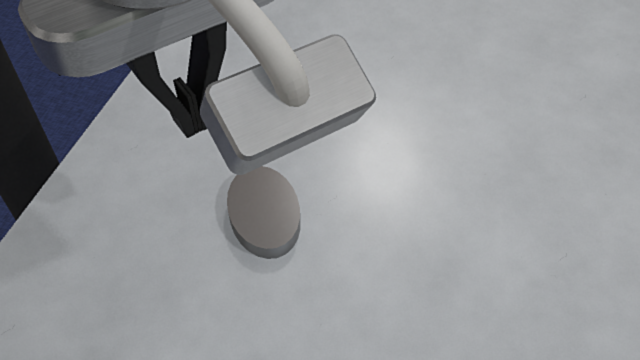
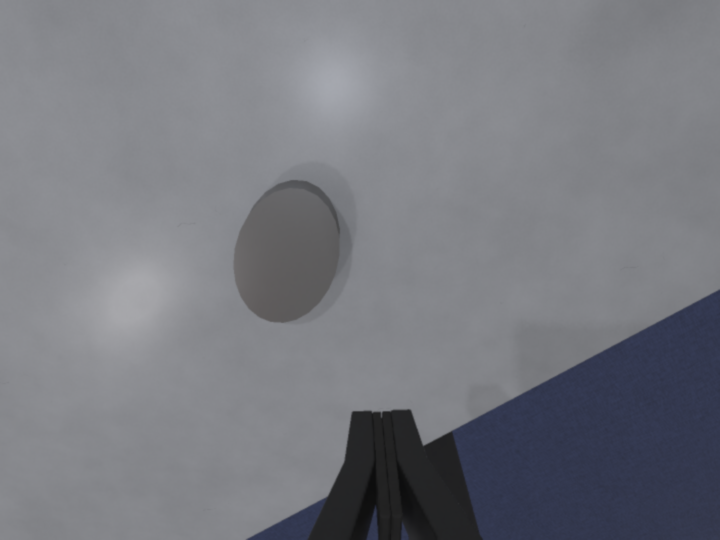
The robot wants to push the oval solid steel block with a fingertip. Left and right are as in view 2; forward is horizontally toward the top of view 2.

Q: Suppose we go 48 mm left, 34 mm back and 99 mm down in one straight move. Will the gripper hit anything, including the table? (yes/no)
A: no
